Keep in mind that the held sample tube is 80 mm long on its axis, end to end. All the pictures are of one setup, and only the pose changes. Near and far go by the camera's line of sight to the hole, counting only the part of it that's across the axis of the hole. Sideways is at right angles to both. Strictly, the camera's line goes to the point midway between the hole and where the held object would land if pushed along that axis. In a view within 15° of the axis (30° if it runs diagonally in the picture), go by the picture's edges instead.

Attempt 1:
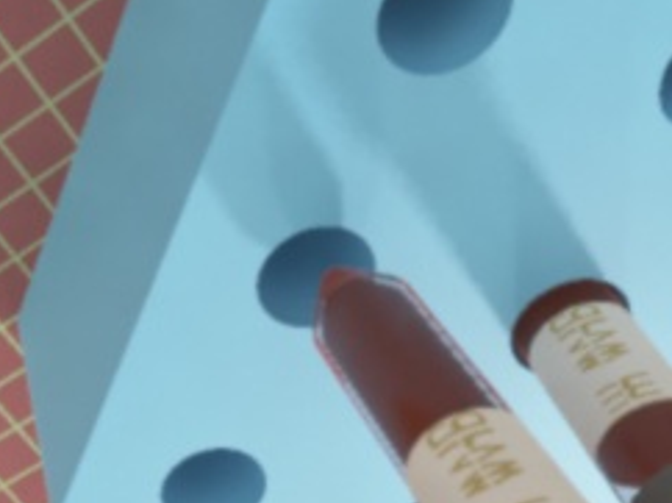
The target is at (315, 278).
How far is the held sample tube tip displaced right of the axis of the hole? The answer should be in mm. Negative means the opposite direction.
1.8
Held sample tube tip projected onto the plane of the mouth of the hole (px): (333, 277)

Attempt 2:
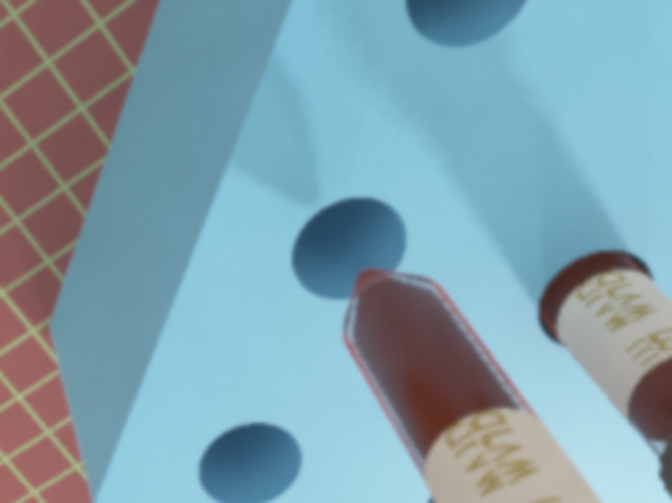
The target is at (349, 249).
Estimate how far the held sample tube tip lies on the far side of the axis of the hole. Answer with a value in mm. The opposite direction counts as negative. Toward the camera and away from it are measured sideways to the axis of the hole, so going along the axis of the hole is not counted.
0.0
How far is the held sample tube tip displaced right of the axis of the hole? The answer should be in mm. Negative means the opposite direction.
0.0
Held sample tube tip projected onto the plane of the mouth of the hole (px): (349, 249)

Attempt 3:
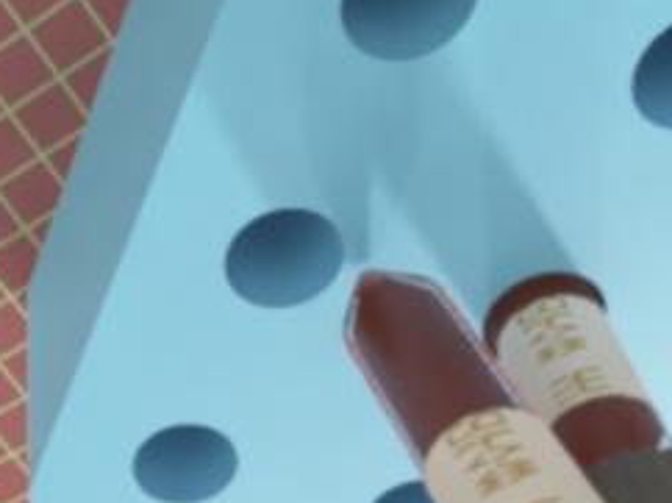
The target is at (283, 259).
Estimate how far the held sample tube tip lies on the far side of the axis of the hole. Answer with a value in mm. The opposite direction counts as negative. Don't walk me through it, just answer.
5.0
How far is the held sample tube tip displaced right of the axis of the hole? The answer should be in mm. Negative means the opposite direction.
8.4
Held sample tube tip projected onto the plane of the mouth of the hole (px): (365, 269)

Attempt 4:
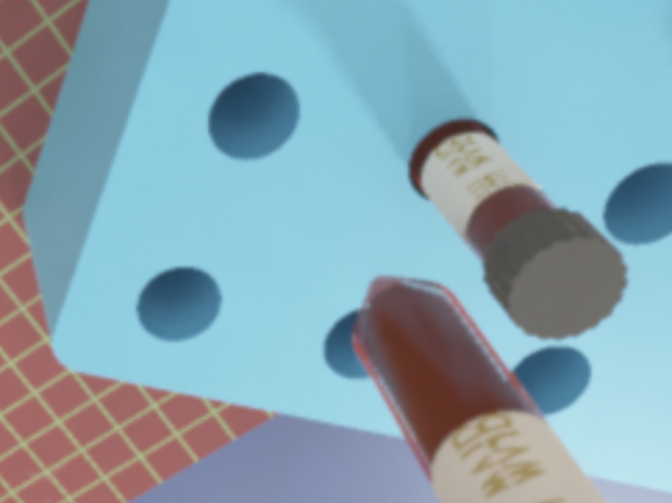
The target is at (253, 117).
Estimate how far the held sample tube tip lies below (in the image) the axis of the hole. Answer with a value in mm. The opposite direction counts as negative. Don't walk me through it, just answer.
-1.4
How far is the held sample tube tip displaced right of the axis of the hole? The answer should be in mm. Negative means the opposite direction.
1.5
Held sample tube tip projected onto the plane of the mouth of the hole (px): (265, 108)

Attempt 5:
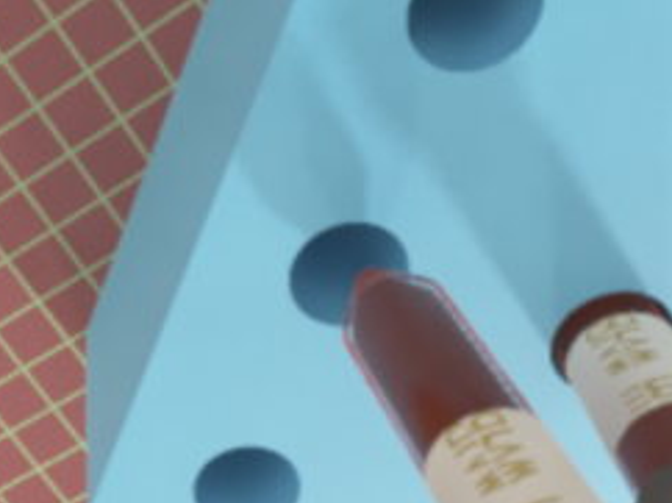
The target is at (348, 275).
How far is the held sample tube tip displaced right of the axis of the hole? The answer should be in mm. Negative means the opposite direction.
2.0
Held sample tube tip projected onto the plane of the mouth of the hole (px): (365, 269)

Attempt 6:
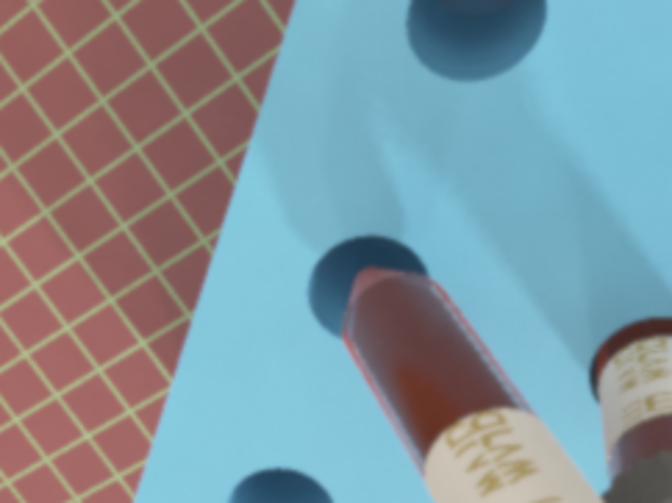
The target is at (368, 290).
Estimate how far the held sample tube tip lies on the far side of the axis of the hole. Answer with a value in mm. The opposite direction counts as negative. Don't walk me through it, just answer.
-1.7
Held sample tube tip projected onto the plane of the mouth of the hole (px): (369, 277)

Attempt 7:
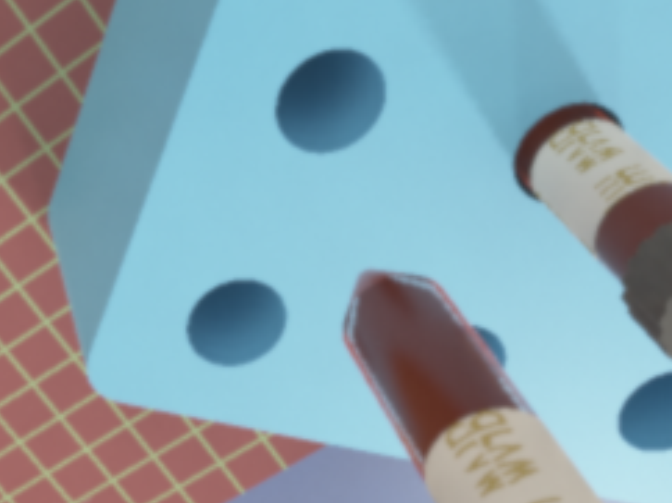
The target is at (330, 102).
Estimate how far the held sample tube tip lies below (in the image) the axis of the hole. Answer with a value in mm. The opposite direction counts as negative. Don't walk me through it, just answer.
12.4
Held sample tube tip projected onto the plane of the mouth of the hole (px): (313, 192)

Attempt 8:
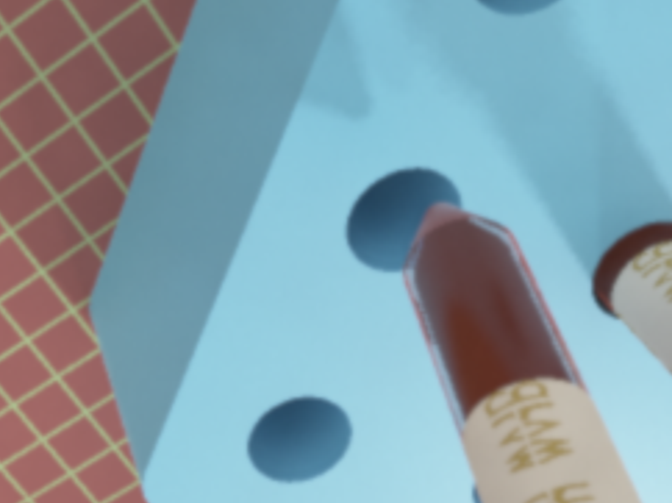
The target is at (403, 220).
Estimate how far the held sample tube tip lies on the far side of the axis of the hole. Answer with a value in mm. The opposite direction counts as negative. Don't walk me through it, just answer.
-4.2
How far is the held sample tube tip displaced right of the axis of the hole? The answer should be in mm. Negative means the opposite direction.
3.5
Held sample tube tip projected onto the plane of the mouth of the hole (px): (411, 178)
